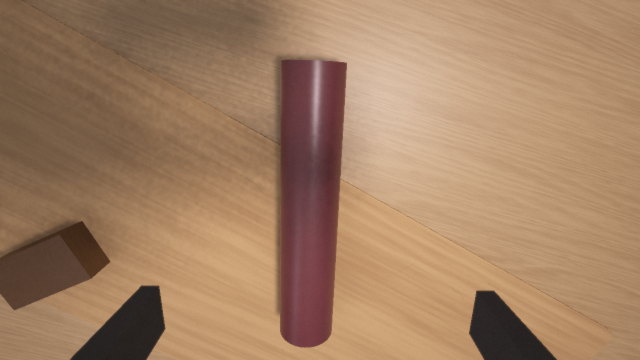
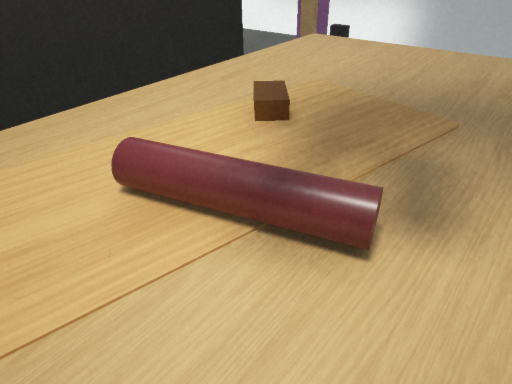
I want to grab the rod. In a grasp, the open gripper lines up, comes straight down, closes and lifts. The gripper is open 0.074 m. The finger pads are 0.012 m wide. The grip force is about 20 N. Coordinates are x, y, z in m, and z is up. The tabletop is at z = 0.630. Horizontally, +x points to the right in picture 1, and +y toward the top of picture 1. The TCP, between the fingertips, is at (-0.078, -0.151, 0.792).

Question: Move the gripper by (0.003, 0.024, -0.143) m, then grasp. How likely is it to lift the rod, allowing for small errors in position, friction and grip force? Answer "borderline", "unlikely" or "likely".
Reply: likely
